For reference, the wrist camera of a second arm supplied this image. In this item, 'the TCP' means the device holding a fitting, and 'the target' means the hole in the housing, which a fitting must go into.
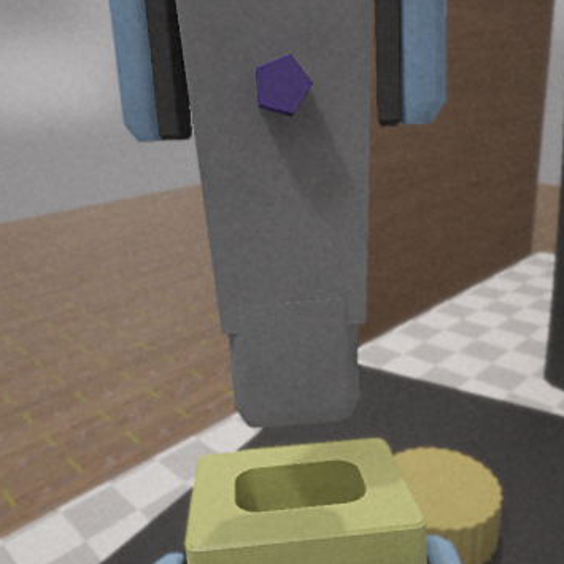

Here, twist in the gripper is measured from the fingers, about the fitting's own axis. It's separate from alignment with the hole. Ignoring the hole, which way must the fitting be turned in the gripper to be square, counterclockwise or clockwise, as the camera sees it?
It must be turned clockwise in the gripper.

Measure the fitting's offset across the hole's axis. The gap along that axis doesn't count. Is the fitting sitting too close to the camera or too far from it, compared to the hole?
Too close

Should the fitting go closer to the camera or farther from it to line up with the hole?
Farther
